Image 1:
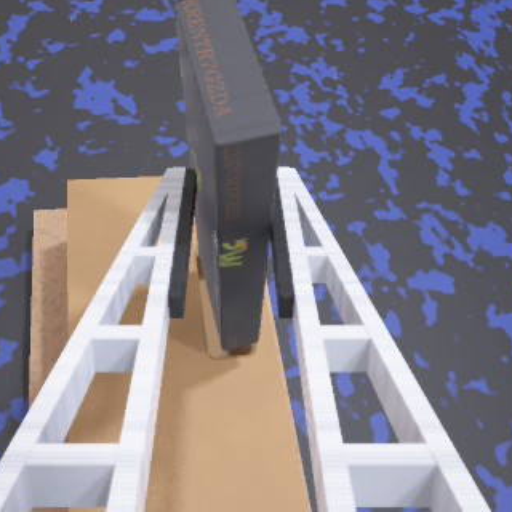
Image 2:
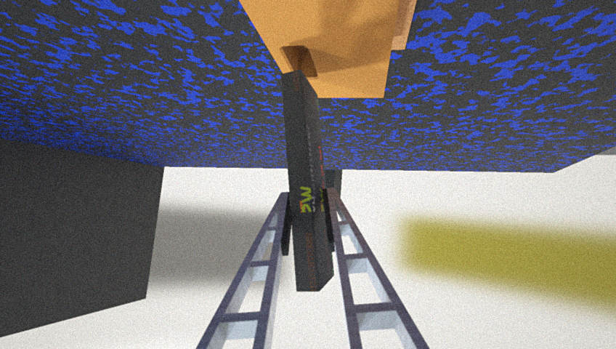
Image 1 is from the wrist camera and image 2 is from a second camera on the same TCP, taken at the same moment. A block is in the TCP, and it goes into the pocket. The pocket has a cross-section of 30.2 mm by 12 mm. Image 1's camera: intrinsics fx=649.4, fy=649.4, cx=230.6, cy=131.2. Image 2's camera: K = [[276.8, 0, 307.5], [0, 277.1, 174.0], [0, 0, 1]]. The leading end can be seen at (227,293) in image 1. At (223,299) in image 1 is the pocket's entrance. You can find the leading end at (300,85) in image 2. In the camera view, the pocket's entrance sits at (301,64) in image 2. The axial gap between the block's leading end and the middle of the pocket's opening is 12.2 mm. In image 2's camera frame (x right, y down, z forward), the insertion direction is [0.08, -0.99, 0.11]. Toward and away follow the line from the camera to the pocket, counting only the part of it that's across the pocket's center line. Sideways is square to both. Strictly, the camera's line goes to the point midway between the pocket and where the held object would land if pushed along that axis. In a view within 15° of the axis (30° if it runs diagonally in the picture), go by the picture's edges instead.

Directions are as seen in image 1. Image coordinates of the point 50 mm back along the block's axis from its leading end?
(226,196)
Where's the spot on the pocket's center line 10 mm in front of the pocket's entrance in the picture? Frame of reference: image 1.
(229,284)
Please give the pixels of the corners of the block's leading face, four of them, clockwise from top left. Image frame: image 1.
(197,249), (232,241), (259,342), (222,351)
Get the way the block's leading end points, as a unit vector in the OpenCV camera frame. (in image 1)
[0.00, 0.58, 0.82]
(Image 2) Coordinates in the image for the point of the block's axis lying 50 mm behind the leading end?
(309,190)
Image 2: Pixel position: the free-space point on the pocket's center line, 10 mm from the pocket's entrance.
(299,84)
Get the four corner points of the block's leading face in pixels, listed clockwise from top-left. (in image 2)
(279,74), (300,68), (317,95), (300,98)
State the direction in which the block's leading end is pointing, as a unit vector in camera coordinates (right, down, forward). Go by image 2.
[-0.08, -0.98, 0.16]
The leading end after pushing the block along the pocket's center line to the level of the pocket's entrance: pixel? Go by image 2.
(302,61)
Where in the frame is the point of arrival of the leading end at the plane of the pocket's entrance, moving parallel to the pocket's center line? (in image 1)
(220,312)
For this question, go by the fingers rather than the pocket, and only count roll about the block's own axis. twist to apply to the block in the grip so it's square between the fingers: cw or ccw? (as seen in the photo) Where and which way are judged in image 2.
cw
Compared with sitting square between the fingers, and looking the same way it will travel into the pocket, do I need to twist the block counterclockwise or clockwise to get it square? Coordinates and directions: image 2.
clockwise
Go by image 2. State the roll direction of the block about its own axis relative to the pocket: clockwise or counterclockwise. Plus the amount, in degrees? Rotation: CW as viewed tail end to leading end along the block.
counterclockwise, 5°
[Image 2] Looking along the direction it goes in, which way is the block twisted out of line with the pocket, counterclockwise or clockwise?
It's twisted 5° counterclockwise out of line.
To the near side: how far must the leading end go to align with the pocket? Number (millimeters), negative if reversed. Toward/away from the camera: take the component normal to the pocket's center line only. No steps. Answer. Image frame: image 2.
-4
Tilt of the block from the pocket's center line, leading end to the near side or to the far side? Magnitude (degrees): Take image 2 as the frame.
far side, 3°
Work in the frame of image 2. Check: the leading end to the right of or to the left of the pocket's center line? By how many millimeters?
right, 1 mm
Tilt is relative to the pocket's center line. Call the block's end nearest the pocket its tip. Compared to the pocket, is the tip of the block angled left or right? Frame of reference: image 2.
Left.
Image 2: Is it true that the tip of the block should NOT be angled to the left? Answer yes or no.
yes
